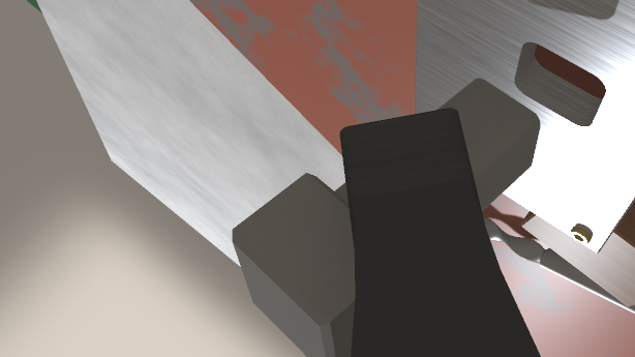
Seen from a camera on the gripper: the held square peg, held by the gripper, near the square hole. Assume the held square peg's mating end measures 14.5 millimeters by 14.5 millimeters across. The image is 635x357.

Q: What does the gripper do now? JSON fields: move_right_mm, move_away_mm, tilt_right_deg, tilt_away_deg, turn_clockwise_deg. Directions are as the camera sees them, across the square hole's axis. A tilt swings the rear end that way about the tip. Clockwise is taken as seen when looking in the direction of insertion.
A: {"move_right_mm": 3.6, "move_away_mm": -0.8, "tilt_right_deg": 10, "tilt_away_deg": 7, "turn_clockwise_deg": 7}
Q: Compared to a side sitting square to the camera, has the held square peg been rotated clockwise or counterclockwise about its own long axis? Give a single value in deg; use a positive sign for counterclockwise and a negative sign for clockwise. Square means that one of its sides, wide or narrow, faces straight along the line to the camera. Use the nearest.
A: 25
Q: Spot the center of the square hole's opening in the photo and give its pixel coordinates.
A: [557, 85]
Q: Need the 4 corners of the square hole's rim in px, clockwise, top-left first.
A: [524, 36], [610, 83], [588, 131], [512, 87]
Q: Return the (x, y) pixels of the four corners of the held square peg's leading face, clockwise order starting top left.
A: [475, 72], [543, 116], [531, 170], [469, 127]
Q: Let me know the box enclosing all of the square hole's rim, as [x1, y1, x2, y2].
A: [512, 36, 610, 131]
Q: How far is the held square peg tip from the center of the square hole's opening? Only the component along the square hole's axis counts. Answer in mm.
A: 11.8 mm
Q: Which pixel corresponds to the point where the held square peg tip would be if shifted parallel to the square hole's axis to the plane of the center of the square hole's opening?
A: [539, 75]
